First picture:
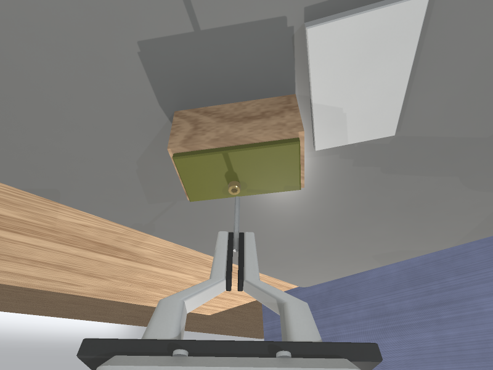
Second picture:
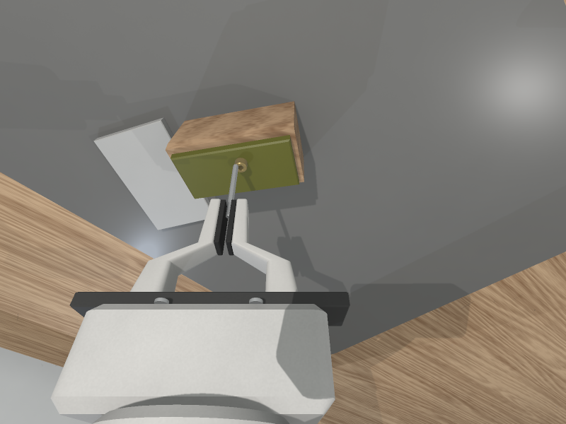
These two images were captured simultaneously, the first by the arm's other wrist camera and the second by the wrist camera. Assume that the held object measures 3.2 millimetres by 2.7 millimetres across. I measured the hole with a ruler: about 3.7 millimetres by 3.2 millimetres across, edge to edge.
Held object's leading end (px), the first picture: [237, 197]
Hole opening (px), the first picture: [234, 190]
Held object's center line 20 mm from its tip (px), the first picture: [236, 223]
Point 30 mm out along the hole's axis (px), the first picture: [232, 229]
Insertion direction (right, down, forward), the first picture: [0.00, -0.67, 0.74]
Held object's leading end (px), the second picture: [235, 165]
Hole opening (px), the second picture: [240, 168]
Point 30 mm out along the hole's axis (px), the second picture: [235, 206]
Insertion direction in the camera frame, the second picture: [0.00, -0.77, 0.64]
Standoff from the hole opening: 2.3 mm
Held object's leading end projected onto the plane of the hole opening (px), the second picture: [236, 163]
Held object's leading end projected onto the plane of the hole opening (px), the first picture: [237, 195]

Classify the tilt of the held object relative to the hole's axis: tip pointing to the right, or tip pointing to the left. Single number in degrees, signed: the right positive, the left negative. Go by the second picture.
0

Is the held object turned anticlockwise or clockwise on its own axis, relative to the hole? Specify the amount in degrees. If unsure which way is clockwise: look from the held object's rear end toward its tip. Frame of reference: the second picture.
Unclear from this view: probably between 50° clockwise and 7° anticlockwise. I'd look again from closer, or from another side.

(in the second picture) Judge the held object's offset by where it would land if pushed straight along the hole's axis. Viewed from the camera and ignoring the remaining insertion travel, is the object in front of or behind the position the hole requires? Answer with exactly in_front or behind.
in_front

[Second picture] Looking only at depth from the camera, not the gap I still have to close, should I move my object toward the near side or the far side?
Toward the far side.
